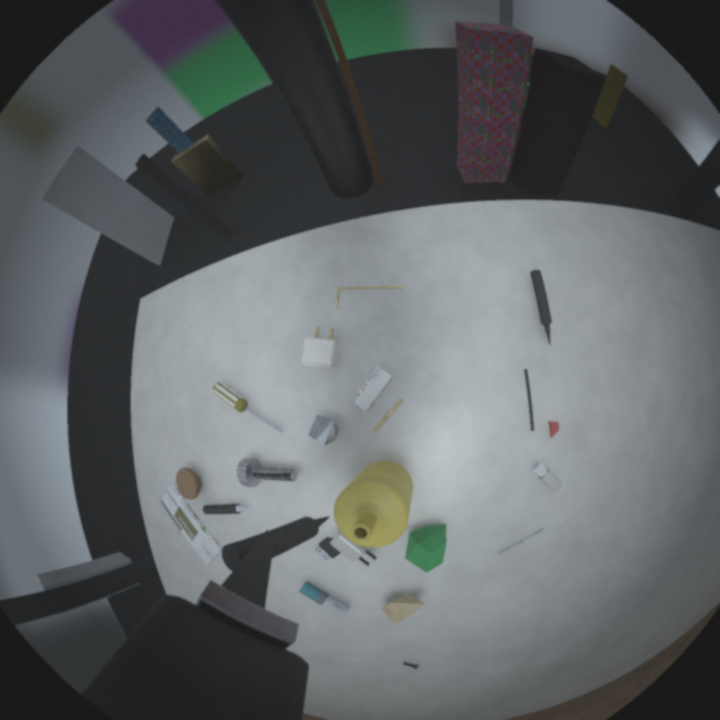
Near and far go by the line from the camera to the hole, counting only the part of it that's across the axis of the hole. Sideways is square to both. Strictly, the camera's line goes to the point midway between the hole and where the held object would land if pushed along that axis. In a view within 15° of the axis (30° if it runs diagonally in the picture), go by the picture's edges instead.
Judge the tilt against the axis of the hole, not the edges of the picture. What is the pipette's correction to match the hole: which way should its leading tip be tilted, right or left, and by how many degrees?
Left, 11 degrees
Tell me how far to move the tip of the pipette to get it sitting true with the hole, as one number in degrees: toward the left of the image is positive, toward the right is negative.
11°
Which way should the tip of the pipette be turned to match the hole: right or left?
Left
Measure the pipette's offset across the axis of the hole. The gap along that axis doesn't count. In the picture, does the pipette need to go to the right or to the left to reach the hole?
It needs to go to the right.
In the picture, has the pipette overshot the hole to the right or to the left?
It has overshot to the left.
